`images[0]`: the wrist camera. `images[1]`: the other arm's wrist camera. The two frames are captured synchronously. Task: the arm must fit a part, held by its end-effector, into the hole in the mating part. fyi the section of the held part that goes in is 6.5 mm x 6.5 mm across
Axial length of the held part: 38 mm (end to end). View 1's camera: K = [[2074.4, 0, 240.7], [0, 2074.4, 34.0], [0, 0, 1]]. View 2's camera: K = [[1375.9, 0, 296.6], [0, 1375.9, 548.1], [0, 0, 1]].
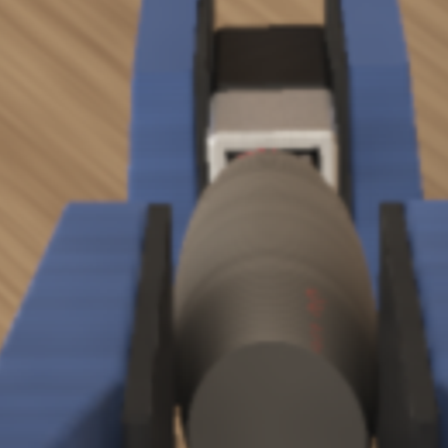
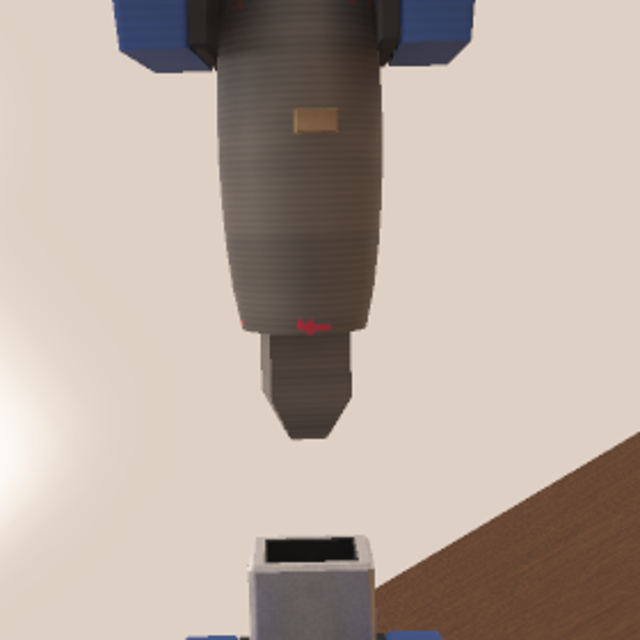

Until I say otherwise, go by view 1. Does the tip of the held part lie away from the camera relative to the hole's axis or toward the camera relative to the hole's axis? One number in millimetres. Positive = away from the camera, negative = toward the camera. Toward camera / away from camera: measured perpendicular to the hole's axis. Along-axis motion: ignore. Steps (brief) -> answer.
View 1: leading end at (272, 184), hole at (274, 193)
View 2: leading end at (306, 435), hole at (310, 549)
Let g be the gap along the axis, d the offset away from view 1's camera, and s the offset to the right in view 1
s ≈ -0.1 mm
In view 1 it looks -0.6 mm out along the axis: 0.38 g + 0.93 d = -0.6
In view 2 it looks 9.4 mm out along the axis: 0.97 g - 0.26 d = 9.4
Solving: g = 8.6 mm, d = -4.2 mm
So: -4.2
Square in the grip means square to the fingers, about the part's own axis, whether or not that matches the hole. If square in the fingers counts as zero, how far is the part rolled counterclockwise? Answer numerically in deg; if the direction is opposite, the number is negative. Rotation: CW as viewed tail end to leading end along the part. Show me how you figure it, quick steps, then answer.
Across its leading end, its midline runs from (252, 188) to (292, 181)
Square in the fingers, that would run from (252, 184) to (292, 184)
So it's rolled about 10° counterclockwise
So: 10
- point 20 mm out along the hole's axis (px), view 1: (276, 303)
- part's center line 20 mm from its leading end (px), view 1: (274, 301)
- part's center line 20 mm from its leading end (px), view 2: (300, 186)
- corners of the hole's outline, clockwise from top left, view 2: (267, 539), (352, 537), (356, 560), (265, 562)
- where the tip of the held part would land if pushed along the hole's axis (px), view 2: (309, 536)
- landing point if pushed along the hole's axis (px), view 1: (271, 142)
